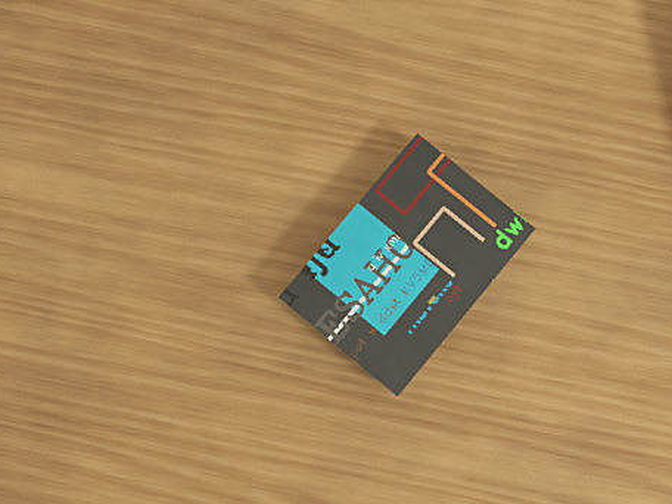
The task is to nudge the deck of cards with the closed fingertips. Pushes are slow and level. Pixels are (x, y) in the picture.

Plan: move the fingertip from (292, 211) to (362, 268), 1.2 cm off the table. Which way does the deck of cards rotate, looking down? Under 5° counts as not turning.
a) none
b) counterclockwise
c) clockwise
b
